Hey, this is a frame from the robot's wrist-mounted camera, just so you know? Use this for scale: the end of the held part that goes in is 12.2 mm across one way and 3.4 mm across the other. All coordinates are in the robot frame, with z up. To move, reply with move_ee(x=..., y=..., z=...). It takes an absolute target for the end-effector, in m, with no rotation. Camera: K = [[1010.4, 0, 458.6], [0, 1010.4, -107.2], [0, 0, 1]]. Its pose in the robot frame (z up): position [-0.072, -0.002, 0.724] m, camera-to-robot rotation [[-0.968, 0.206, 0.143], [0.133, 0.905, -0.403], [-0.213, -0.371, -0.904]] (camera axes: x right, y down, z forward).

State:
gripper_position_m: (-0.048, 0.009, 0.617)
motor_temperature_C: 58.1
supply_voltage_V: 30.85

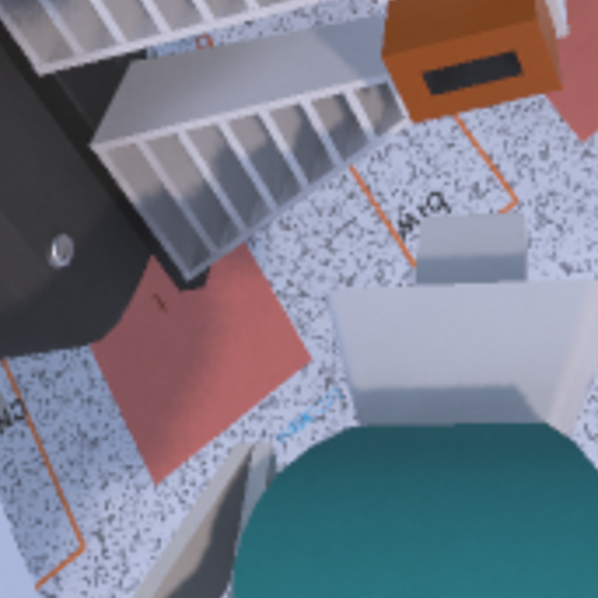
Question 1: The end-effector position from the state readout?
(-0.048, 0.009, 0.617)
